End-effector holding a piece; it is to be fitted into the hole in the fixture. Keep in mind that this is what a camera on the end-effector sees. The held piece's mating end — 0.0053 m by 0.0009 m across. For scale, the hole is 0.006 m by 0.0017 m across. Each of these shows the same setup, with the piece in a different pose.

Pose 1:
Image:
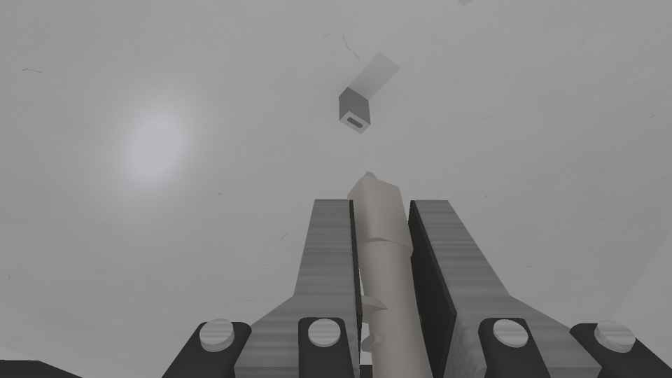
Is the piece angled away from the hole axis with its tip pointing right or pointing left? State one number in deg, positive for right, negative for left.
-3
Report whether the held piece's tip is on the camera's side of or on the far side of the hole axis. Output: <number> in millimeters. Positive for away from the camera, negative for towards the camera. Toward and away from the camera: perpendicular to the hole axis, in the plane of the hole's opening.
1.3
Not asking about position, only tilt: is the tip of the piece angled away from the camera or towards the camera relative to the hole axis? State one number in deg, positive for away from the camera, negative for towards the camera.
4
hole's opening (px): (355, 122)

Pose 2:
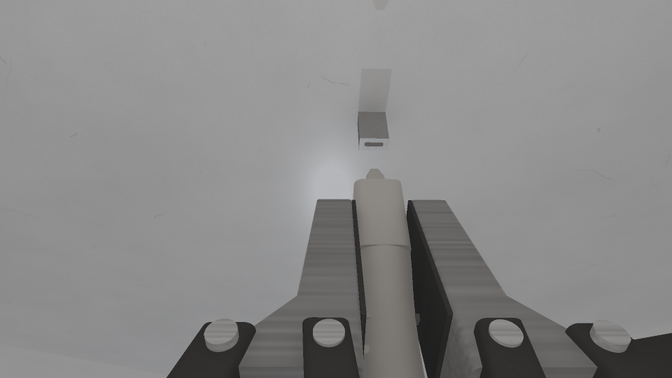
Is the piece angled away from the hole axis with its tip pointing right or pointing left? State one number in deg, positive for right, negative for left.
0
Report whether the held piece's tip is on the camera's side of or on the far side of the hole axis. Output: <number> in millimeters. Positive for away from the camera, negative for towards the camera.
-3.4
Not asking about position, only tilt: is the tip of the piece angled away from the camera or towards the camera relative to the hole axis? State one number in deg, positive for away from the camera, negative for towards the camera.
0
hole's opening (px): (373, 144)

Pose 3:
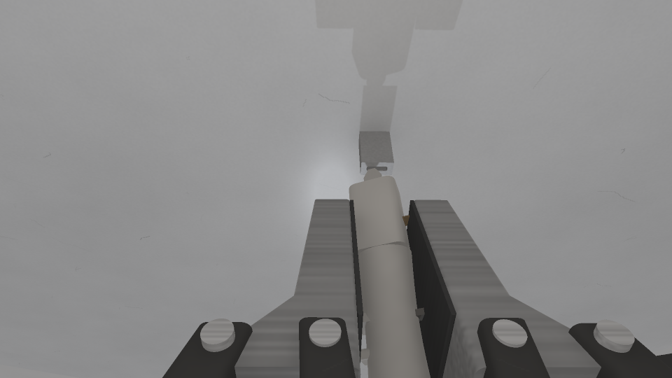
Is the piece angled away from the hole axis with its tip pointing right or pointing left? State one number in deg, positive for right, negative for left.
-2
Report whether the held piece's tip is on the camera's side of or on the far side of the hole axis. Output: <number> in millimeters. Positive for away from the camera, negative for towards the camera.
-0.3
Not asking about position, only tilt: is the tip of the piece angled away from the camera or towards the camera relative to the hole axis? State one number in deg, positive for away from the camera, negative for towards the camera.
0
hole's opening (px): (376, 168)

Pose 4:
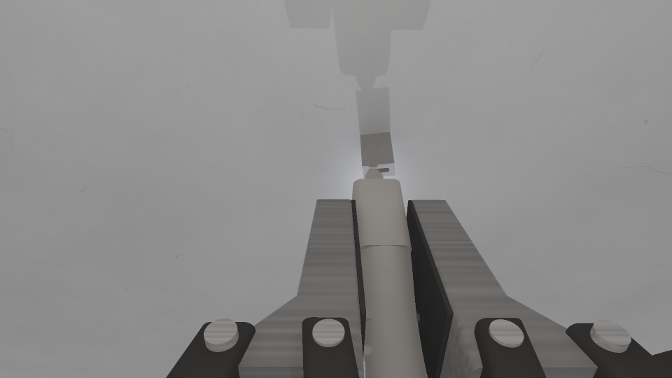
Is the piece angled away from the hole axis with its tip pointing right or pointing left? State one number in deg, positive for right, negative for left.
-1
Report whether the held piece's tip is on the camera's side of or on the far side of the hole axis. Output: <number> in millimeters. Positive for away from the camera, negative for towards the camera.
-1.5
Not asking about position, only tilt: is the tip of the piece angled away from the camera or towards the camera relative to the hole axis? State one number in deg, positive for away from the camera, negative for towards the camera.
-1
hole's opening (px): (378, 170)

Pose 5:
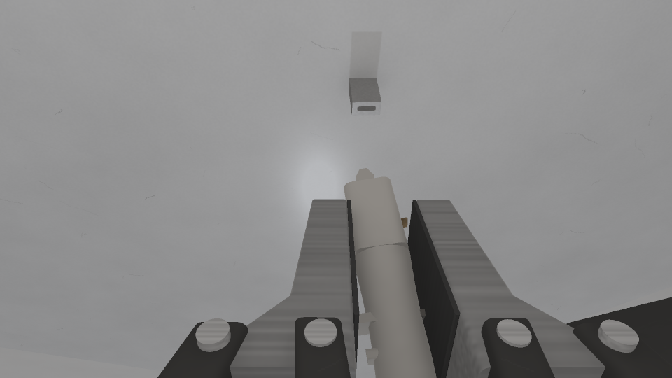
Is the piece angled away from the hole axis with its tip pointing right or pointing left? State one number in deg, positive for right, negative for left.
-3
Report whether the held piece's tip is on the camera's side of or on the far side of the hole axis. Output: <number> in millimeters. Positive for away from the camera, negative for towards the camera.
3.4
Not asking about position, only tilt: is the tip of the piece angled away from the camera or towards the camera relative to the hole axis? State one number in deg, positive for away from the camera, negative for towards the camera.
-1
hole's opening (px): (366, 108)

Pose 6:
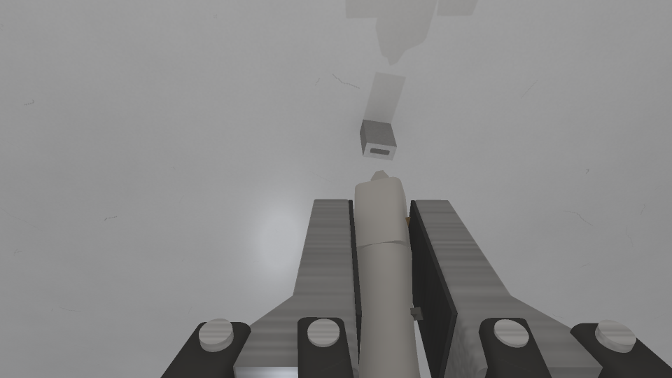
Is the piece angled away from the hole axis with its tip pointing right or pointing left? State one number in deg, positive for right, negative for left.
6
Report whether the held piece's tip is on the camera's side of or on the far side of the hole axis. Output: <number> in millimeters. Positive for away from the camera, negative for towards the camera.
2.0
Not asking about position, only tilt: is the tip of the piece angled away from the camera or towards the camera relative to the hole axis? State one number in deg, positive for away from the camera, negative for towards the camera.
-5
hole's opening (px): (379, 151)

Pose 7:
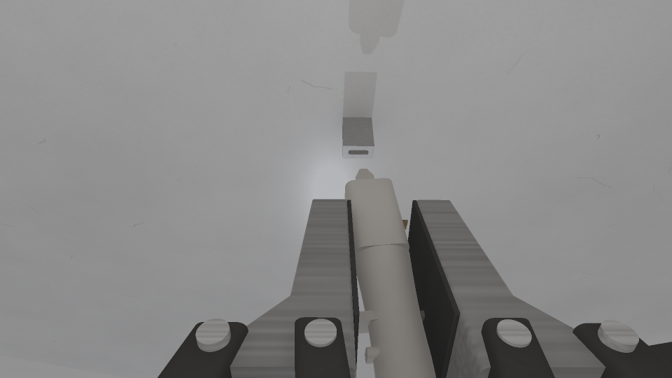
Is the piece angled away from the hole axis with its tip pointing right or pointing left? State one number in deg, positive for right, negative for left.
-6
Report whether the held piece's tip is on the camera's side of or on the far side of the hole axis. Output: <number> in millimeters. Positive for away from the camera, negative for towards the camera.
0.2
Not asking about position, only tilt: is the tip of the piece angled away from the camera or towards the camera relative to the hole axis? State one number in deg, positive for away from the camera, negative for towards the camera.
-1
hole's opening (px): (358, 152)
